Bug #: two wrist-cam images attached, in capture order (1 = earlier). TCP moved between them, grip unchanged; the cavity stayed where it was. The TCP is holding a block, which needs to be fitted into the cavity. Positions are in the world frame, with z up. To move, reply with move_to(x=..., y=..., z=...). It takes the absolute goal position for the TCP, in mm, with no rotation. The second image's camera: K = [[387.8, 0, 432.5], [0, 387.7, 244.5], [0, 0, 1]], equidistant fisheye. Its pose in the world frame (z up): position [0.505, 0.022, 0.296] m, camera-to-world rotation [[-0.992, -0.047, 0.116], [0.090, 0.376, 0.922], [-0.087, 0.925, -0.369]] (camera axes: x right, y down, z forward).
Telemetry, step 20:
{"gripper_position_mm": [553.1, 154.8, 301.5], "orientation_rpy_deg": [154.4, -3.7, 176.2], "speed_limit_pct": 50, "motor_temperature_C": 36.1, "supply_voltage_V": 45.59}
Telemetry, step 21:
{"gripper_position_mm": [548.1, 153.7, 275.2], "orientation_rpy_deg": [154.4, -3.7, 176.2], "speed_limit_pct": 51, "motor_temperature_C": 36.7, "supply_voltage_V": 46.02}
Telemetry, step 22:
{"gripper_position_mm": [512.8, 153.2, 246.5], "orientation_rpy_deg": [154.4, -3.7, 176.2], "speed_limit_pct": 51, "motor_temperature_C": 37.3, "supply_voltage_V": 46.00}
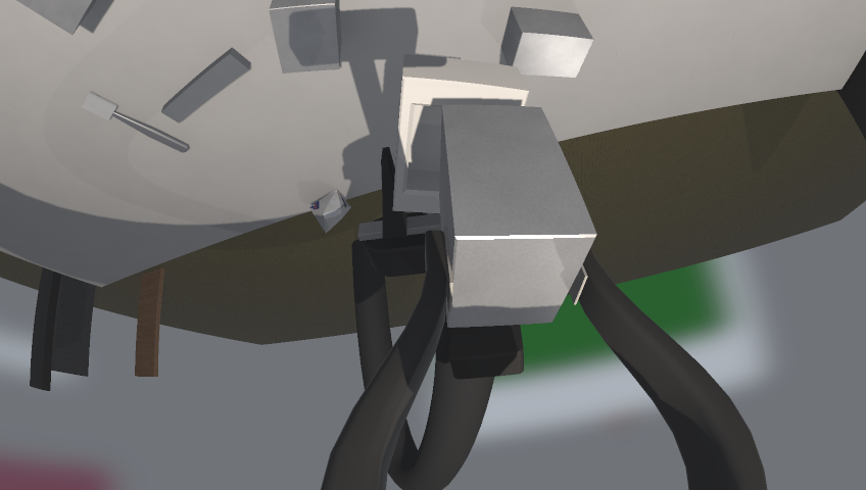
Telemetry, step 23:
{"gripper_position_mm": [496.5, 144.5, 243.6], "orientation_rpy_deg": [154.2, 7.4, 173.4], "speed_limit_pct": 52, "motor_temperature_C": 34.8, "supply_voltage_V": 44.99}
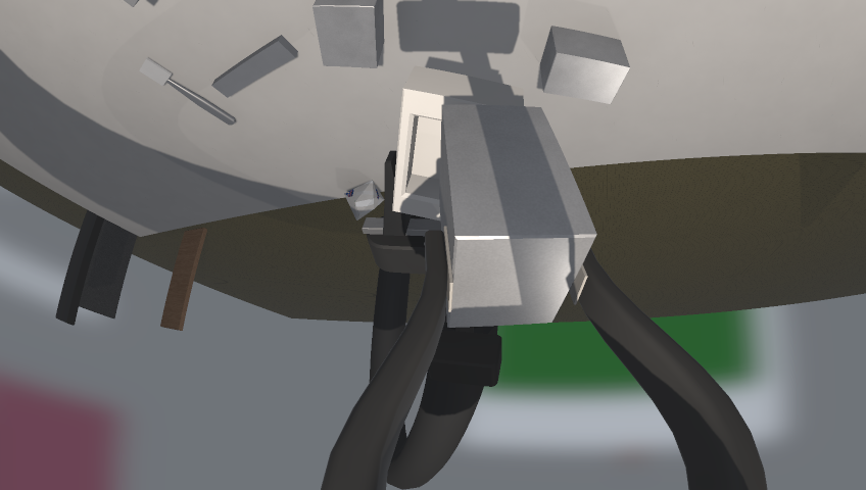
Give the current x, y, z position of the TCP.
[496.5, 144.5, 243.6]

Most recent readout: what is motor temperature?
34.8 C
